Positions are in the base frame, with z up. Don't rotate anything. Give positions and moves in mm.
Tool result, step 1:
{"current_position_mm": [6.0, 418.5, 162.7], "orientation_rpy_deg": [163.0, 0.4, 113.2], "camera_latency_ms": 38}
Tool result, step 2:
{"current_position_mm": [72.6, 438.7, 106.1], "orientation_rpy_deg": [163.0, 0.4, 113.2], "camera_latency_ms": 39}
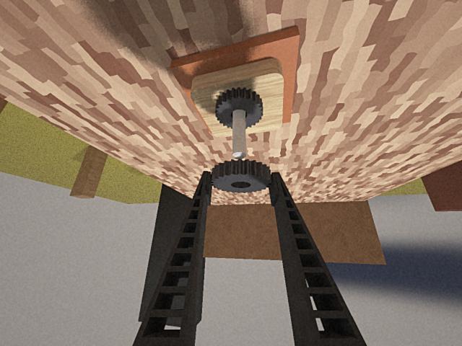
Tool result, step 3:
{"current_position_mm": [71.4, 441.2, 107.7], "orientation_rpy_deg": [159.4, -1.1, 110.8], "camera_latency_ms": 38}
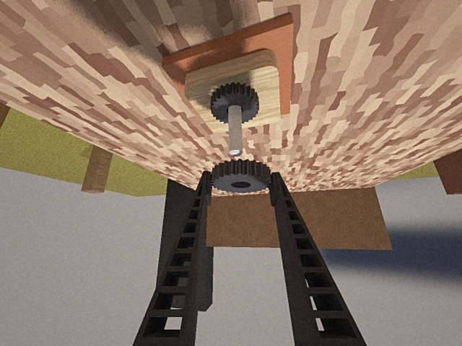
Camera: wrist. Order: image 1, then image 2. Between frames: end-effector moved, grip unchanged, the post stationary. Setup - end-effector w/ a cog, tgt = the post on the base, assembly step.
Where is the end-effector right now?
[71.4, 441.2, 107.7]
